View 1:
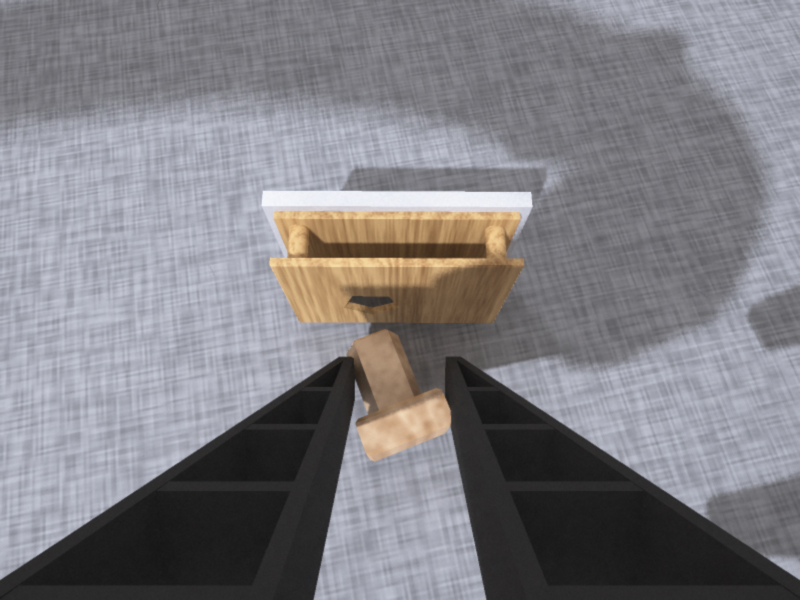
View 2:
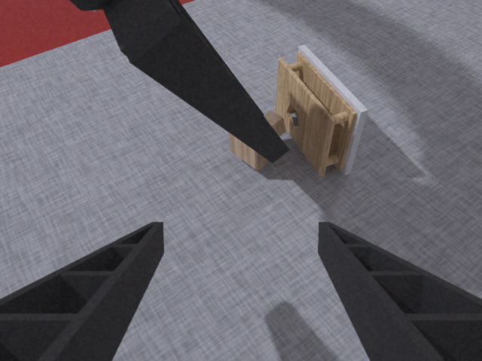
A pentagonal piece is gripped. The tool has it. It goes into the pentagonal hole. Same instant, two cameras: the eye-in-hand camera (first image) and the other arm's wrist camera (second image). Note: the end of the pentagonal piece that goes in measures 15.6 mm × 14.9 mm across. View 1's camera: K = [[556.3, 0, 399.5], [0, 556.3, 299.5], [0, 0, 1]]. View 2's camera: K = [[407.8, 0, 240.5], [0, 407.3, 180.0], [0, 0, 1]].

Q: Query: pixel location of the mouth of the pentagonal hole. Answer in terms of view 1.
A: (371, 304)
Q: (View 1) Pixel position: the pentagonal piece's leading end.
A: (371, 340)
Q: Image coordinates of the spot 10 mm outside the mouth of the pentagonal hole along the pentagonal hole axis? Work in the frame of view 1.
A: (370, 338)
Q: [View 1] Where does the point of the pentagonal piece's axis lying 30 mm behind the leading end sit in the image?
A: (410, 443)
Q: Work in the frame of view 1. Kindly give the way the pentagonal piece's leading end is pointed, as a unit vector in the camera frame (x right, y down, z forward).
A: [-0.36, -0.88, 0.31]
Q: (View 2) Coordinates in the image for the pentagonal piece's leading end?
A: (277, 121)
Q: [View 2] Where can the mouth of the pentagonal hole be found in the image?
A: (292, 116)
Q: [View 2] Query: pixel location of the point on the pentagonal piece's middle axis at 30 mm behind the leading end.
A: (242, 147)
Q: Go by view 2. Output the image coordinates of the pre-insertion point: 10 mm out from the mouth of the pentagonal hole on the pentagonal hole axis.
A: (278, 121)
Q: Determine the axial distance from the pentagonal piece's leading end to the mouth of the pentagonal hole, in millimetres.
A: 10.6 mm
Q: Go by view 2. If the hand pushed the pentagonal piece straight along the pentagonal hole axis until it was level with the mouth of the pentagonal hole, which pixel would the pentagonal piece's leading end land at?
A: (293, 116)
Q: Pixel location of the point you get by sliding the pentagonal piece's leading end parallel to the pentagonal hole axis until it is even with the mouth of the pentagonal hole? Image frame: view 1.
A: (371, 304)
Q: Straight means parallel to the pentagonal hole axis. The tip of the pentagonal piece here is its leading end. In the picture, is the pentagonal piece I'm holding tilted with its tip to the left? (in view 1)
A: Yes
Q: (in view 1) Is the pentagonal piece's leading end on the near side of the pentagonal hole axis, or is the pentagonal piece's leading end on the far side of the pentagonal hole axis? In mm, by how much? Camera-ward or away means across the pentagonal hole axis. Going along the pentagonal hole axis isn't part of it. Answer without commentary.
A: 0.0 mm
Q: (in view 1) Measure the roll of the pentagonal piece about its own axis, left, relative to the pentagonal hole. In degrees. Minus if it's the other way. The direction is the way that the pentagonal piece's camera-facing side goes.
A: 1
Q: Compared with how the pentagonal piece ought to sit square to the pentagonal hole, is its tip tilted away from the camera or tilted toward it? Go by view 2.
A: Away from the camera
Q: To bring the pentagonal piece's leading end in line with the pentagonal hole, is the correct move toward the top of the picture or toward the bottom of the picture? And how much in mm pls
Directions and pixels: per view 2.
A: up, 0.1 mm
